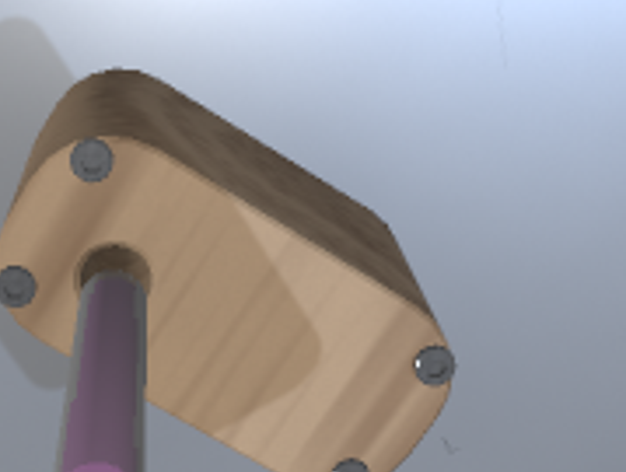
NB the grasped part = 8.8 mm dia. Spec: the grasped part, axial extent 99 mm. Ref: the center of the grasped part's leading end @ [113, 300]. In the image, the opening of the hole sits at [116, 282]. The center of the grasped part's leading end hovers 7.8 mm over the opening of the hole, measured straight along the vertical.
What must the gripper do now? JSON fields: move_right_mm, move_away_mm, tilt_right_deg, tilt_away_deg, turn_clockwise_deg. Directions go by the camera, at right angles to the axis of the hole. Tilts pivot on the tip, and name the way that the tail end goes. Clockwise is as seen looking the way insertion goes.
{"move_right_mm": 0.1, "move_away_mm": 0.2, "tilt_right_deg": 0, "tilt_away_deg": 0, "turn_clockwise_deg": 0}
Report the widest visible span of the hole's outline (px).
73
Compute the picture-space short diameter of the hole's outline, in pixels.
68
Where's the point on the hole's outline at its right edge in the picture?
[152, 286]
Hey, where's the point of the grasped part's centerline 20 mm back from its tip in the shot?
[108, 358]
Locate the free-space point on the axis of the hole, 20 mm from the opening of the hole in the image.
[110, 335]
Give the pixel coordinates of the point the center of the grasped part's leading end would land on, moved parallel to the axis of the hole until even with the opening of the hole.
[115, 280]
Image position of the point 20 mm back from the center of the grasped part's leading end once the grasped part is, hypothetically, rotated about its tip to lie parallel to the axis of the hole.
[107, 357]
